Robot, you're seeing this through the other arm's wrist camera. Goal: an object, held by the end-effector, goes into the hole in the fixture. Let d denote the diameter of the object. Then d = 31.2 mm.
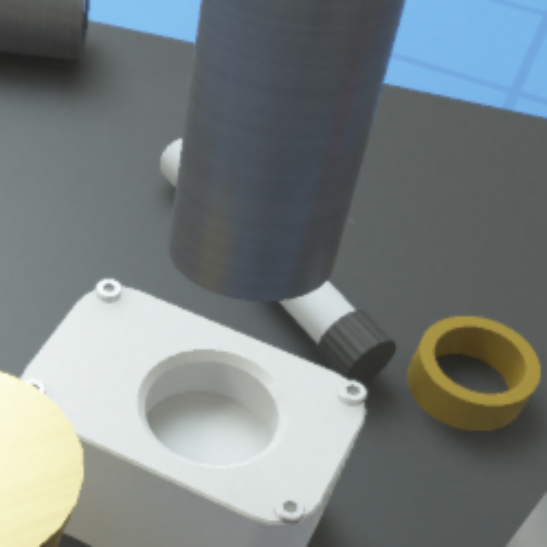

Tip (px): [250, 253]
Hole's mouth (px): [213, 406]
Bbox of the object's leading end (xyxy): [168, 209, 333, 301]
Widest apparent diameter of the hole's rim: 136 px
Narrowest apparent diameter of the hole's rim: 103 px
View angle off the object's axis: 58 degrees
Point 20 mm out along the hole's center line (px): [227, 347]
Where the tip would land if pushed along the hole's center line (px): [205, 428]
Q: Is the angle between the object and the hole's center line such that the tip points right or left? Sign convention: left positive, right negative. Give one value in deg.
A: -3
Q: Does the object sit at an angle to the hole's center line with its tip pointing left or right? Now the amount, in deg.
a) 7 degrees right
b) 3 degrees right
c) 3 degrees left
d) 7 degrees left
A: b
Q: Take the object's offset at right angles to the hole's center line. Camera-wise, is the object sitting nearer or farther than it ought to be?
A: nearer
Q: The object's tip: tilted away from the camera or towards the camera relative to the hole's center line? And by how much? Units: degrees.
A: Towards, 9 degrees
